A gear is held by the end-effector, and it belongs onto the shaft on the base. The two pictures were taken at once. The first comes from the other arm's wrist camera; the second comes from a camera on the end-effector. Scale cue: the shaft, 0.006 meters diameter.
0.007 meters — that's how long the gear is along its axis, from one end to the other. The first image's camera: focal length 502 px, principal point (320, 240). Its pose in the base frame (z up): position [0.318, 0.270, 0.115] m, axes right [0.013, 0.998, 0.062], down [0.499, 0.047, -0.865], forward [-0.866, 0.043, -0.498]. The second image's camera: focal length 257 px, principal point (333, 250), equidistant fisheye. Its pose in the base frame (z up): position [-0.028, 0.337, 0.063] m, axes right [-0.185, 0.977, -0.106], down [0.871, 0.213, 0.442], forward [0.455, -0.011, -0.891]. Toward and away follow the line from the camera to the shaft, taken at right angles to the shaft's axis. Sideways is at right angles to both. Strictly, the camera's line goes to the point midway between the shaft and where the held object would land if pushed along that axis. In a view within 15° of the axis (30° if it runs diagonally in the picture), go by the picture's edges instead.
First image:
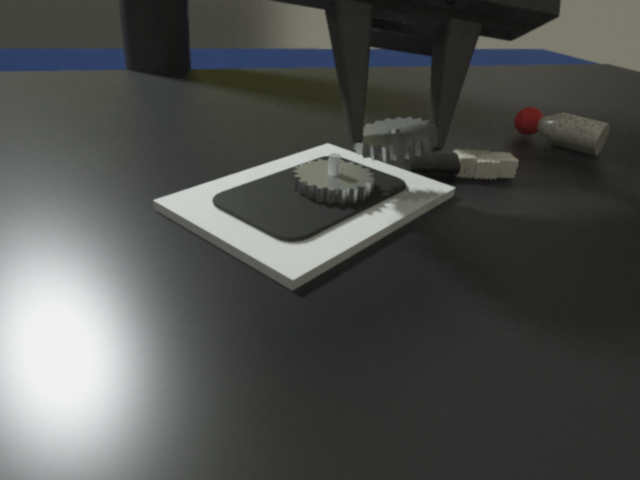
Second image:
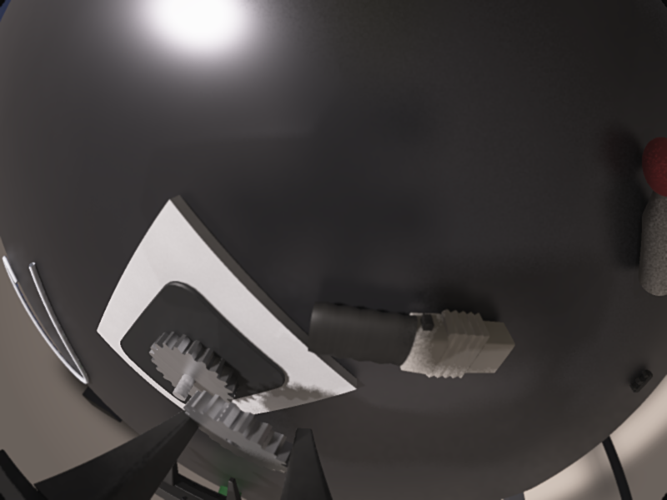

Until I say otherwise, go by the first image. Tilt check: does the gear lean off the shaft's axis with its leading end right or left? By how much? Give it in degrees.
Right, 11°

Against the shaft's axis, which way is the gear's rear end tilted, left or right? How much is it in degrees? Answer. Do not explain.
Left, 11°

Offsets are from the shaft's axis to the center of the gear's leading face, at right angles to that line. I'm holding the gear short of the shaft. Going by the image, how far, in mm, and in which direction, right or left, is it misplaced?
30.5 mm, right

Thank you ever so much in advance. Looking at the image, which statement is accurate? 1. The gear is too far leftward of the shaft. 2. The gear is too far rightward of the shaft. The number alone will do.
2

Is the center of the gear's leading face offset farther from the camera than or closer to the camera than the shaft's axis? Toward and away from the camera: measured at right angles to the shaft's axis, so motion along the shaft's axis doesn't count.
Farther

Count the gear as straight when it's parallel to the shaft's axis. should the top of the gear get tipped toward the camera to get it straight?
no

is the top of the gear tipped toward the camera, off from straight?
yes
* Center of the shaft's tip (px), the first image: (335, 155)
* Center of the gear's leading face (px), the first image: (395, 144)
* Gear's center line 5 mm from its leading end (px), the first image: (395, 135)
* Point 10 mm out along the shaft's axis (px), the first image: (336, 136)
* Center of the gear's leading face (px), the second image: (243, 428)
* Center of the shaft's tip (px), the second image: (178, 396)
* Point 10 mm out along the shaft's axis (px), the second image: (168, 414)
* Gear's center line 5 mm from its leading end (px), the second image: (236, 438)
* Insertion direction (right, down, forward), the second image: [0.11, -0.44, 0.89]
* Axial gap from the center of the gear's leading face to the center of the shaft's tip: 0.52 cm
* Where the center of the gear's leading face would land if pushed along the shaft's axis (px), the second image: (247, 417)
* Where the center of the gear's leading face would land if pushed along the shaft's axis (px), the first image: (394, 154)
